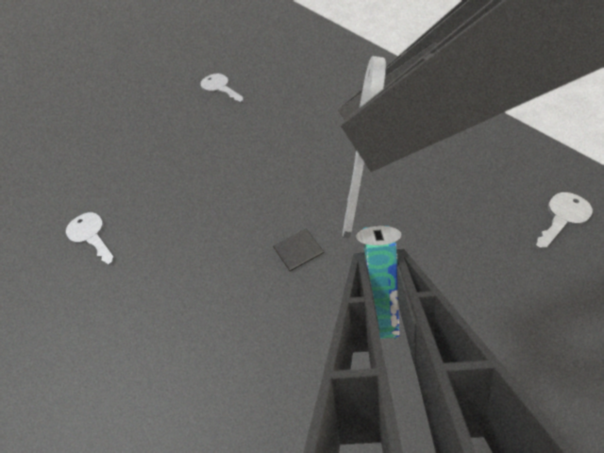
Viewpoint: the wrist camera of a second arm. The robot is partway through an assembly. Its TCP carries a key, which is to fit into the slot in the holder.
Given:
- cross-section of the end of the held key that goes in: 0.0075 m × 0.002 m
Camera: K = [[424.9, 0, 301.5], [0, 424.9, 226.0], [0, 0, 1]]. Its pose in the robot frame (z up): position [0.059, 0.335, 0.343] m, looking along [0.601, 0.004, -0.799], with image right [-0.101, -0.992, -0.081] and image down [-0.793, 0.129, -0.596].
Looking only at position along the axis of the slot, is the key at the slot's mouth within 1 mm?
yes
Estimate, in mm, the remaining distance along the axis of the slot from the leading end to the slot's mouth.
0.8 mm
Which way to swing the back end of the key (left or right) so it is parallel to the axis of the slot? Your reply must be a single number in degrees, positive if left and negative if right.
+14
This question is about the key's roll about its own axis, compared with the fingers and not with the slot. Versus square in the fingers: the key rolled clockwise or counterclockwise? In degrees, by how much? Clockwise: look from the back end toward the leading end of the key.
clockwise, 1 degree
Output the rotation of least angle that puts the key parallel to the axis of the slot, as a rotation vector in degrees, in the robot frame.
[-13, -4, 7]
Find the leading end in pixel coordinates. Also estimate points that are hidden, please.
[345, 236]
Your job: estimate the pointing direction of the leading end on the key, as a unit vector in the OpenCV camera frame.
[-0.13, 0.94, 0.32]
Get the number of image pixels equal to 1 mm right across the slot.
3.3
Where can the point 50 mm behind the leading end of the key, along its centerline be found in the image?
[376, 62]
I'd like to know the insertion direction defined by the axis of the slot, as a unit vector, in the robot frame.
[-0.50, 0.00, -0.87]
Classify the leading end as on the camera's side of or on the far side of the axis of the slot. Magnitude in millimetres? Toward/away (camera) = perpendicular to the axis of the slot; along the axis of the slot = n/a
camera's side, 1.2 mm
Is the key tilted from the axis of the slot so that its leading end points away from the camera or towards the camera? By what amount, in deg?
towards, 6 degrees
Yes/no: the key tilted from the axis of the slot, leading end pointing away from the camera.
no
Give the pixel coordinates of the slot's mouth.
[378, 235]
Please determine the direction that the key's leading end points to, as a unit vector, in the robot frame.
[-0.54, 0.25, -0.80]
